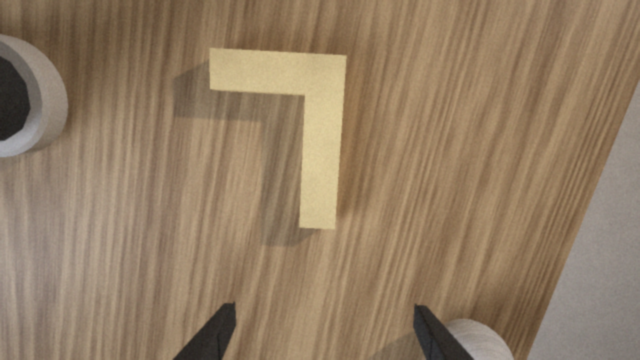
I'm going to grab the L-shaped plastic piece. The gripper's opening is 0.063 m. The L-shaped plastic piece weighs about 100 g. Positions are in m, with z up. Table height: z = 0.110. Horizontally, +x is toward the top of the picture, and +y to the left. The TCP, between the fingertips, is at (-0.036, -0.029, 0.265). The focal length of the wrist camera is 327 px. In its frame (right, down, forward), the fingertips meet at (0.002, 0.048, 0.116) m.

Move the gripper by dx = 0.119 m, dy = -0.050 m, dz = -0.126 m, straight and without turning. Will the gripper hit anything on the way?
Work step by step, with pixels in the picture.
Path of the gripper's tip: (324, 314) to (401, 35)
Height above the table: 0.155 m to 0.029 m
Nothing is in the way.
Answer: No.

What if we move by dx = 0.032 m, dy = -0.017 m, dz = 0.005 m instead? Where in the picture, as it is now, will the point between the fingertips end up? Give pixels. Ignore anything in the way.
(379, 233)

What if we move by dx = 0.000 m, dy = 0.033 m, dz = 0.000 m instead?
(233, 313)
